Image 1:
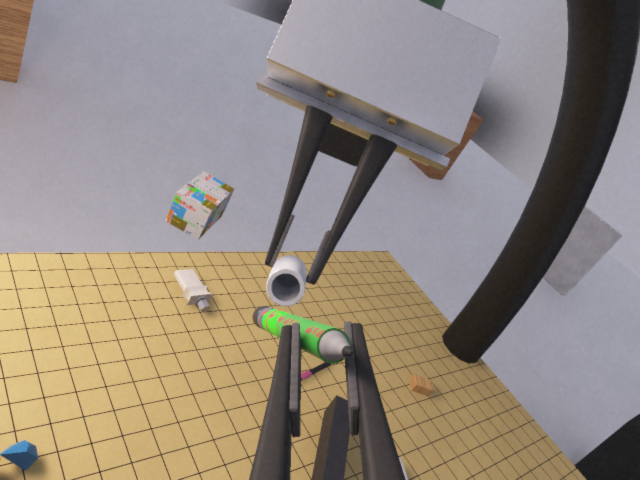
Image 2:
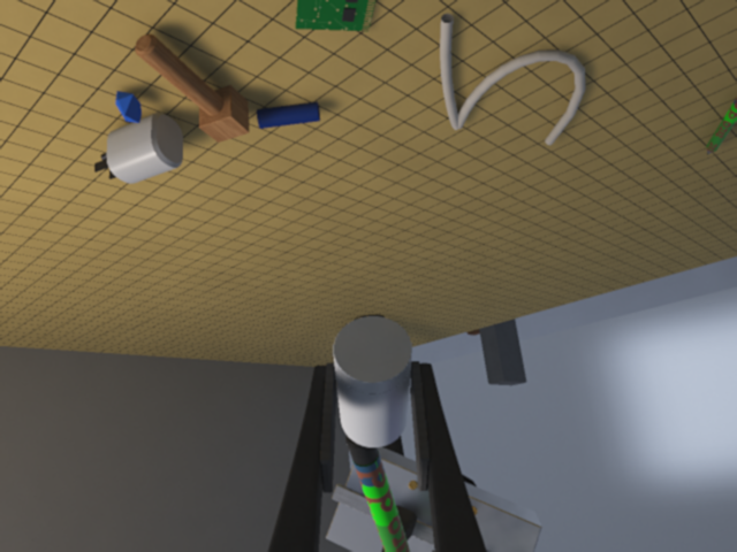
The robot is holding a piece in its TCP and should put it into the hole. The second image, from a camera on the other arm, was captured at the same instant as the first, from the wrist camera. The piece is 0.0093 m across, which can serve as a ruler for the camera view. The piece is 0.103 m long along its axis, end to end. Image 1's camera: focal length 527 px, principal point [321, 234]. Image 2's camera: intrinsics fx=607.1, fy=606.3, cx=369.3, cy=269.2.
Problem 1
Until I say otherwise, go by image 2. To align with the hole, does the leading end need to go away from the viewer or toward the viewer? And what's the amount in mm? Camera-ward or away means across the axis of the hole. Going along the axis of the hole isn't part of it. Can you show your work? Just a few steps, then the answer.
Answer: Image 2: leading end at [358, 434], hole at [373, 416]
Image 1: leading end at [262, 316], hole at [285, 287]
Let g be the gap along the axis, d the offset away from image 2's camera, and s the offset to the right in image 2
s ≈ -4.9 mm
In image 2 it looks 5.8 mm out along the axis: 0.45 g - 0.89 d - 0.03 s = 5.8
In image 1 it looks 14.3 mm out along the axis: 0.24 g + 0.95 d + 0.19 s = 14.3
Solving: g = 29.5 mm, d = 8.6 mm
=> Toward, 8.6 mm
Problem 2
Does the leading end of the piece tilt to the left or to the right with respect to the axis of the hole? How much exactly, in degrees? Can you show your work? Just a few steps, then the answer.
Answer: Leading end at [358, 434]
50 mm back along its center line: [389, 526]
If it were straight, that would be at [362, 490]
The difference has a component of 25.2 px to the right
At about 2.62 px/mm, that's 25.2 / 2.62 = 9.6 mm
Its back end leans asin(9.6 / 50) = 11° that way, so its leading end points to the left
=> Left, 11 deg
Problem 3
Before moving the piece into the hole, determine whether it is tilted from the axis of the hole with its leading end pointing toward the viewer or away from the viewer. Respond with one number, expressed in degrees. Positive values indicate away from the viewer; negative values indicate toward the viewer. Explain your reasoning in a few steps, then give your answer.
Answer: Leading end at [358, 434]
50 mm back along its center line: [389, 526]
If it were straight, that would be at [362, 490]
The difference has a component of 40.7 px toward the viewer
At about 2.67 px/mm, that's 40.7 / 2.67 = 15.2 mm
Its back end leans asin(15.2 / 50) = 18° that way, so its leading end points away from the viewer
=> +18
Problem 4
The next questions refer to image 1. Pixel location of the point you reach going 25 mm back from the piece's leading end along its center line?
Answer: [276, 322]
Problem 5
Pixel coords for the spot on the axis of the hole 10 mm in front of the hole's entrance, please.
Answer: [284, 292]
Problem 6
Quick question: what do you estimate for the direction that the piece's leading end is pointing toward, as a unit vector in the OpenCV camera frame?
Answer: [-0.31, 0.06, 0.95]
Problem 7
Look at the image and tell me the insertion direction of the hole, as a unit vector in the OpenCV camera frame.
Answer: [-0.01, -0.14, 0.99]
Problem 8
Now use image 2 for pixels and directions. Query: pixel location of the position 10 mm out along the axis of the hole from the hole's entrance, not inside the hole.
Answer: [374, 431]
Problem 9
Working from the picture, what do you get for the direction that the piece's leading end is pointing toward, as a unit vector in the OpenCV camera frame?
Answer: [-0.22, -0.82, -0.52]
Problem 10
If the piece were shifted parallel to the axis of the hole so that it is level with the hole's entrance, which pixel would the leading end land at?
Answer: [355, 390]
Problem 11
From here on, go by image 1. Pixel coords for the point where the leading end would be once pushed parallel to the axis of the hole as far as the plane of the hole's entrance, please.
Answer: [269, 298]
